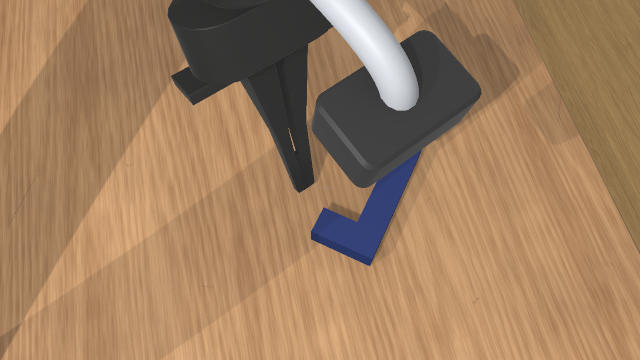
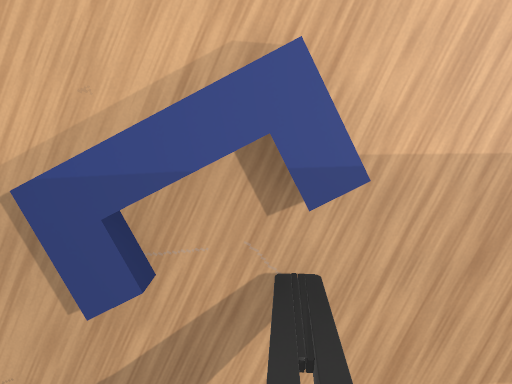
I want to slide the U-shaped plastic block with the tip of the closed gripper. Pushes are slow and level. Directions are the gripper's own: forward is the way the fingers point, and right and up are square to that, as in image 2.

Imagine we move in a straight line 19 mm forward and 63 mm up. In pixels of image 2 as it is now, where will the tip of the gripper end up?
(304, 32)

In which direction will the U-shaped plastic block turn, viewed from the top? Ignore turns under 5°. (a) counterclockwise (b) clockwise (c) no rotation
a
